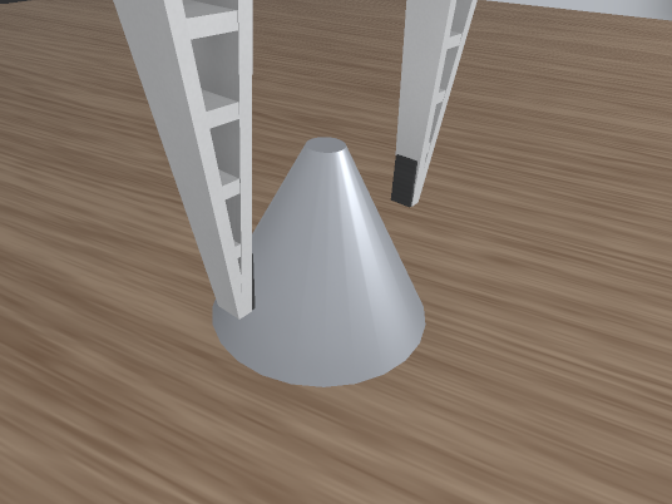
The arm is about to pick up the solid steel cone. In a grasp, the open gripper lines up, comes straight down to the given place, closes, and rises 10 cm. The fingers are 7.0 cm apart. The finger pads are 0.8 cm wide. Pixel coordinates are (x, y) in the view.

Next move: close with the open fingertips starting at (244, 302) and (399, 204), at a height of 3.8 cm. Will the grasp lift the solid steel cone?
No
